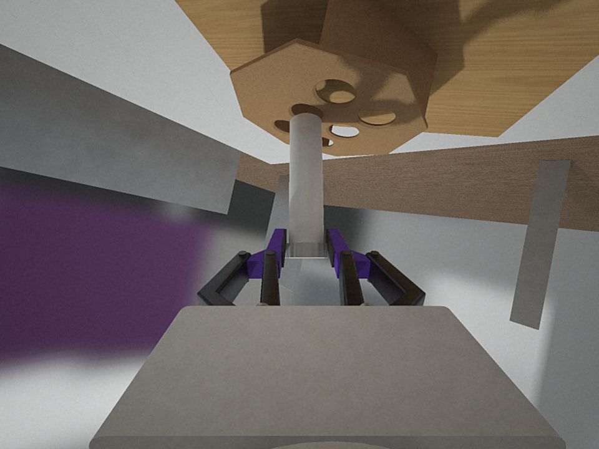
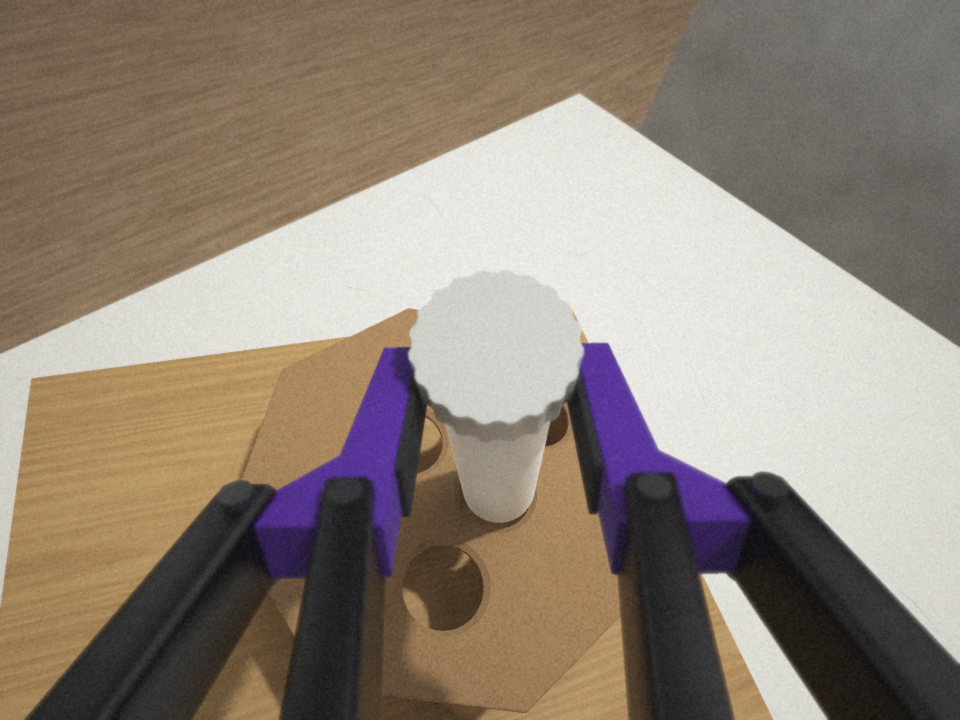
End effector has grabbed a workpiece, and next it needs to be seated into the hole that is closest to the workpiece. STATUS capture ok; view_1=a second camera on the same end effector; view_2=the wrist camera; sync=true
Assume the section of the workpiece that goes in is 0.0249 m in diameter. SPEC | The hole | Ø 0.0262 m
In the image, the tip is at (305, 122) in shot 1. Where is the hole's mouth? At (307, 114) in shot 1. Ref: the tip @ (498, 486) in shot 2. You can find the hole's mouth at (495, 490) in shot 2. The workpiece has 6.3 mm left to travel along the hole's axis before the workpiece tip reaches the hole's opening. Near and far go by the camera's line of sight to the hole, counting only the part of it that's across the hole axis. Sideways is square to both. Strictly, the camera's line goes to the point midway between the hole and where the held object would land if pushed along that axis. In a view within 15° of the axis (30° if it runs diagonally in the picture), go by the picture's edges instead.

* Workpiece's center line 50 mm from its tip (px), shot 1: (306, 183)
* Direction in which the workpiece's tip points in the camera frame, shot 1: [0.00, -0.99, 0.17]
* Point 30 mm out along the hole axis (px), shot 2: (515, 454)
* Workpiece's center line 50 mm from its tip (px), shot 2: (497, 440)
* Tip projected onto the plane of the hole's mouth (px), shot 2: (495, 493)
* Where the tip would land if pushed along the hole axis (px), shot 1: (307, 114)
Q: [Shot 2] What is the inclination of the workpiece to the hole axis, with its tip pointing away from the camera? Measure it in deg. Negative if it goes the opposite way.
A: 13
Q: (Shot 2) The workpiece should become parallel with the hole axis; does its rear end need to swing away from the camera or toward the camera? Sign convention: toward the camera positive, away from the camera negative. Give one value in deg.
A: -13
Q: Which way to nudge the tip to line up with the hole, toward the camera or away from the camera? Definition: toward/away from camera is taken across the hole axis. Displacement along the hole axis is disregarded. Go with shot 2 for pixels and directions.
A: Away
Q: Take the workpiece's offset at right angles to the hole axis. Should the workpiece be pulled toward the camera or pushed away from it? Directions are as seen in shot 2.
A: pushed
